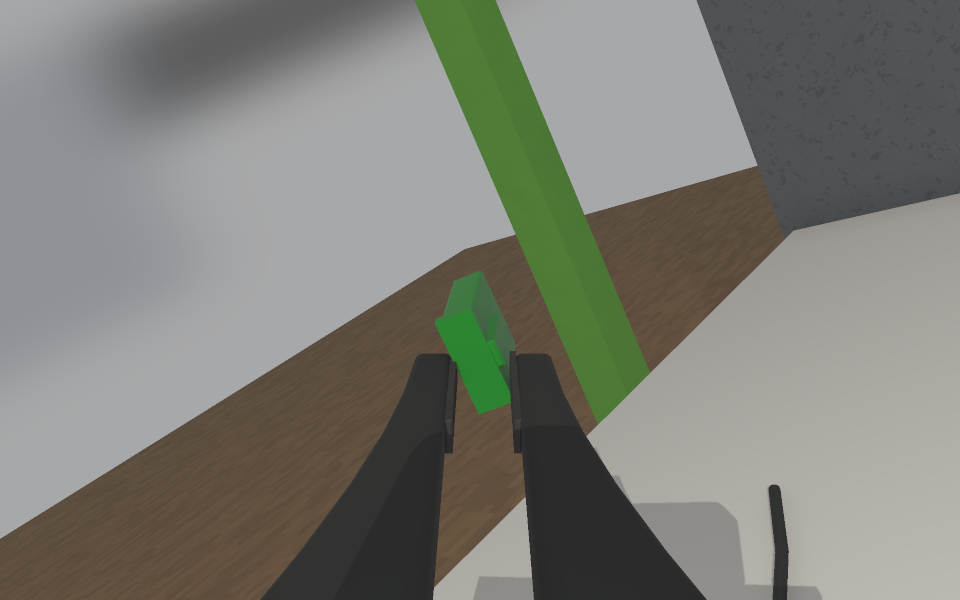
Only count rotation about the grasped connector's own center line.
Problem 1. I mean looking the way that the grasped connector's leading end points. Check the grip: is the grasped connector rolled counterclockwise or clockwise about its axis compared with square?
counterclockwise
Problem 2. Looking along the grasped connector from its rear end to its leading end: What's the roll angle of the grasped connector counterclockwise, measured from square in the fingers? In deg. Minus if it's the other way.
24
